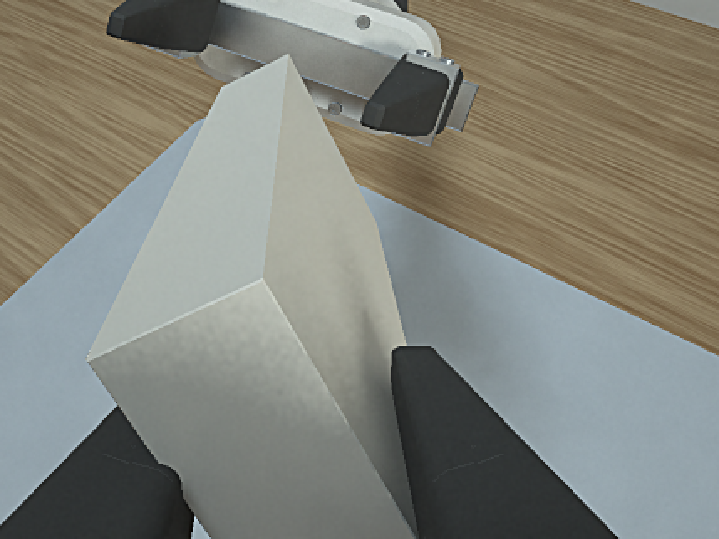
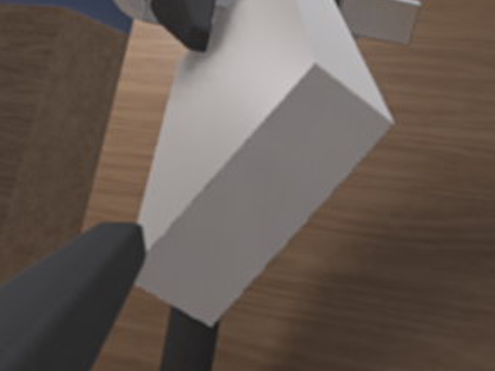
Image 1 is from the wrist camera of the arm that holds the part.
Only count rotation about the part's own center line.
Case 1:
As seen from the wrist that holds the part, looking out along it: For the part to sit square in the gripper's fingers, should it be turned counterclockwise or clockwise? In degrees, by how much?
clockwise, 27.0 degrees
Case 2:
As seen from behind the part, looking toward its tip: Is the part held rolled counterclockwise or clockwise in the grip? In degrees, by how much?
counterclockwise, 27.0 degrees
